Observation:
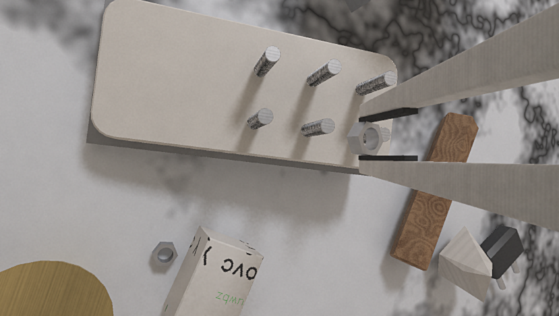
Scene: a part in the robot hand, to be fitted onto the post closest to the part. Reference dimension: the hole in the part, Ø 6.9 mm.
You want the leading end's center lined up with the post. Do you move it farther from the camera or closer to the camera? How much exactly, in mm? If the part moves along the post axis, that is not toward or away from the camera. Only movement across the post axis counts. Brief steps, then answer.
Leading end at (358, 139), post at (328, 125)
Gap along the axis ≈ 20.5 mm
Pushed straight on, it lands at (331, 142)
Its miss has a component of 1.3 px farther from the camera
Scale that way ≈ 2.48 px/mm
Offset = 1.3 / 2.48 = 0.5 mm
So: 0.5 mm closer

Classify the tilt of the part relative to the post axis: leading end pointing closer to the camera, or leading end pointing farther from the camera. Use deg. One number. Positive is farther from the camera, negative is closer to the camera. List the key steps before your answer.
If it were straight, the part would be seen about 28° from end-on
It's seen about 46° from end-on
Its tail end leans 46 - 28 = 18° farther from the camera, so its leading end points closer to the camera
So: -18
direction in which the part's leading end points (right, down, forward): [-0.54, -0.02, 0.84]
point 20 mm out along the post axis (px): (353, 119)
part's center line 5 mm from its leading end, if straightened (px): (366, 138)
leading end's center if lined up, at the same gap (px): (354, 119)
